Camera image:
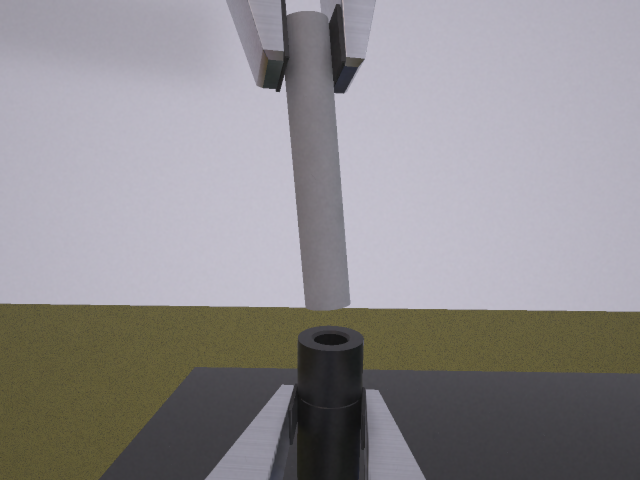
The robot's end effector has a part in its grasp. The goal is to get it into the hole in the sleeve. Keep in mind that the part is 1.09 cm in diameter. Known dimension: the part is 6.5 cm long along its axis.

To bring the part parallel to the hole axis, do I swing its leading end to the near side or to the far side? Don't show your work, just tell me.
far side
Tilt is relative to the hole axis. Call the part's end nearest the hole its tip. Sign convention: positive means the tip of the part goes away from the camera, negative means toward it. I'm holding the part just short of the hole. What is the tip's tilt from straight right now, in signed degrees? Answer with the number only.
-5
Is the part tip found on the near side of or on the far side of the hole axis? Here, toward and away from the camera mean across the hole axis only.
near side
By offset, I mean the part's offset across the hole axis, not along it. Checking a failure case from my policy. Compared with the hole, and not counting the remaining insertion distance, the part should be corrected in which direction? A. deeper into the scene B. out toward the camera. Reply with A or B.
A
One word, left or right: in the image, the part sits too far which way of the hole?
left
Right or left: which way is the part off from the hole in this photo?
It's off to the left.
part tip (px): [327, 304]
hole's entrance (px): [330, 337]
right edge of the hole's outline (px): [347, 337]
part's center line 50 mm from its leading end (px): [310, 90]
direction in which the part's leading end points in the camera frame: [0.08, 0.99, 0.10]
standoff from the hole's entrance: 22.1 mm
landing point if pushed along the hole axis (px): [326, 390]
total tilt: 7°
